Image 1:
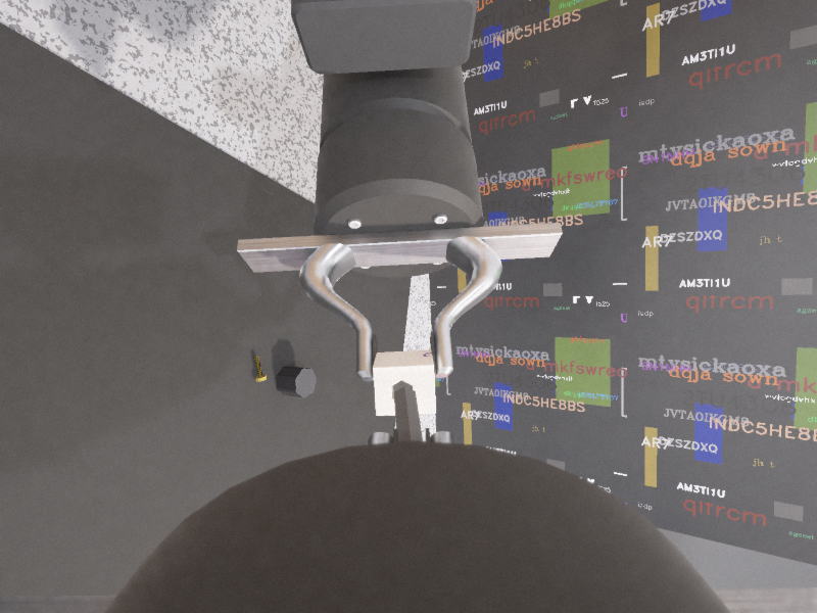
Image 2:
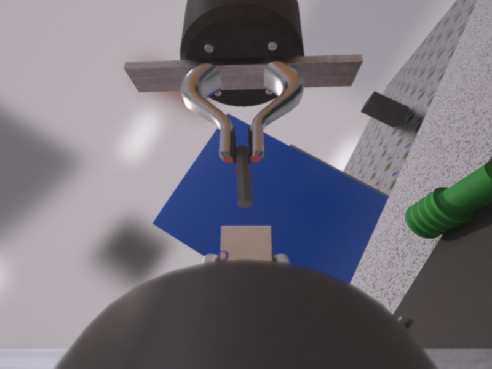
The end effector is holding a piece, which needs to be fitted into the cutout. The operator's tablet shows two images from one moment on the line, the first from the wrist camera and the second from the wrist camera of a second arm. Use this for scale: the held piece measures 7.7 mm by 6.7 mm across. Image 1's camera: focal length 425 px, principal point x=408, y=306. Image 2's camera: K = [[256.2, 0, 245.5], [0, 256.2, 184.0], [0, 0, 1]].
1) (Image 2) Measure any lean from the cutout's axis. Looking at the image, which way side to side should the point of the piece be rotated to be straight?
Left
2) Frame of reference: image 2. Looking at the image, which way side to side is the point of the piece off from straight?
Right
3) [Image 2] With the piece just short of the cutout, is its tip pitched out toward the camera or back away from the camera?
Out toward the camera
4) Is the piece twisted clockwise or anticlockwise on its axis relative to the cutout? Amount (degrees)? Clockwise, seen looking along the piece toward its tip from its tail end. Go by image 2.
clockwise, 2.2 deg
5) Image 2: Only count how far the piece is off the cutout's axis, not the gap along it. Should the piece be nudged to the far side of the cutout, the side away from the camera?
Yes
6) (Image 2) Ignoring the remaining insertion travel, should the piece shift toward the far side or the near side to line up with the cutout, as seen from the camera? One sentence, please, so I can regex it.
It should shift toward the far side.
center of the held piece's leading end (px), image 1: x=404, y=396
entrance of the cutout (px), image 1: x=401, y=392
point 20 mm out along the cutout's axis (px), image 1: x=400, y=416
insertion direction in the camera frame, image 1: [0.00, -0.17, 0.99]
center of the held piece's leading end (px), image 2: x=245, y=204
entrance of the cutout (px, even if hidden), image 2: x=248, y=229
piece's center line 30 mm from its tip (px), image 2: x=241, y=154
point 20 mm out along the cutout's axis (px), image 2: x=247, y=188
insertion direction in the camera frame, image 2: [0.00, 0.94, -0.35]
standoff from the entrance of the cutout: 11 mm
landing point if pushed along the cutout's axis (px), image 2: x=245, y=228
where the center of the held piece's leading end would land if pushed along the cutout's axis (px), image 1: x=405, y=383
